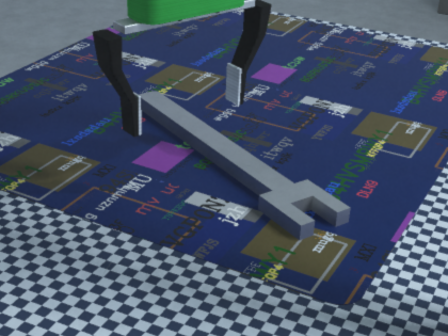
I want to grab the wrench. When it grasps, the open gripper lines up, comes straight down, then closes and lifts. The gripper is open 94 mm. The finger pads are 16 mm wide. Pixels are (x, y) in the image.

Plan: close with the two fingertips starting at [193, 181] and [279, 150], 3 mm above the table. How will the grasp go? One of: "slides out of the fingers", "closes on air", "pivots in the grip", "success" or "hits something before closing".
success
